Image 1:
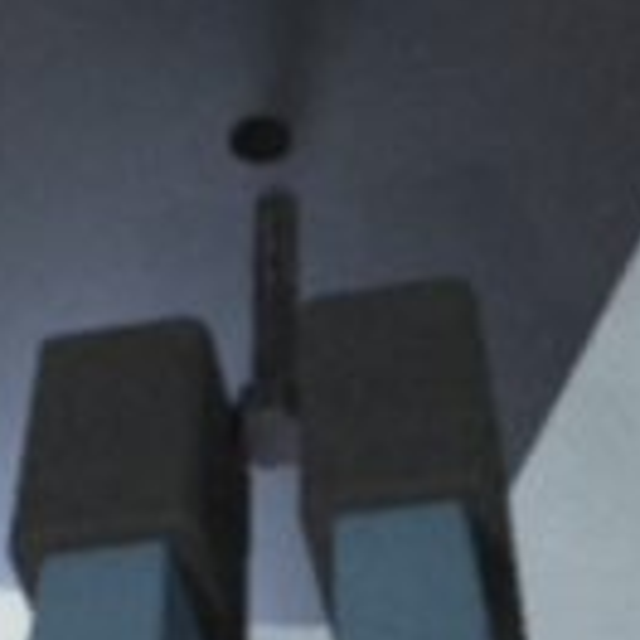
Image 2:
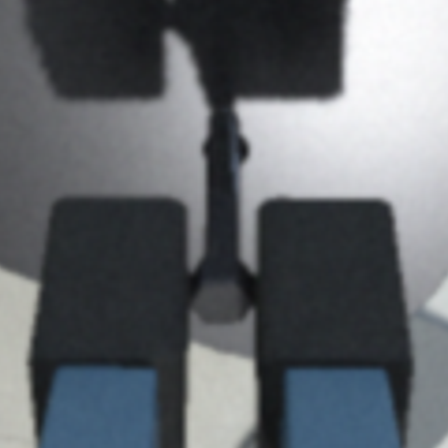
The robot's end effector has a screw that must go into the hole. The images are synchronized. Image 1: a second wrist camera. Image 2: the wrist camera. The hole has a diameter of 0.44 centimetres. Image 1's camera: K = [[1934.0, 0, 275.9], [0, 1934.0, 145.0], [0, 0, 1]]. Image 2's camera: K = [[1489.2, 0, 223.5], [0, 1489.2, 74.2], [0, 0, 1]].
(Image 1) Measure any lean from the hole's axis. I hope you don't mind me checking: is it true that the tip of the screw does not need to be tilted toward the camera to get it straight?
No
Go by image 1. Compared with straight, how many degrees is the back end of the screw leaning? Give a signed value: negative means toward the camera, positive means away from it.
-6°
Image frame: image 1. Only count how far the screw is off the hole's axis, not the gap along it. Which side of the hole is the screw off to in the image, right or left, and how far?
Right, 1.0 mm
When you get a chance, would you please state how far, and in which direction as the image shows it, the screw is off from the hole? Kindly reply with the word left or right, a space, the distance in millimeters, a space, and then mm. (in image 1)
right 1.0 mm
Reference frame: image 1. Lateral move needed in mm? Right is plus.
-1.0 mm
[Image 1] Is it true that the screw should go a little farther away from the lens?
No
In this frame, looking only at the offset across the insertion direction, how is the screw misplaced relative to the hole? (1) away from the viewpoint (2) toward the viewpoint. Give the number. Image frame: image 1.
1
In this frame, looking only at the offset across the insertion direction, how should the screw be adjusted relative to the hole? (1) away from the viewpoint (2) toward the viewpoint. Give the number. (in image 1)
2
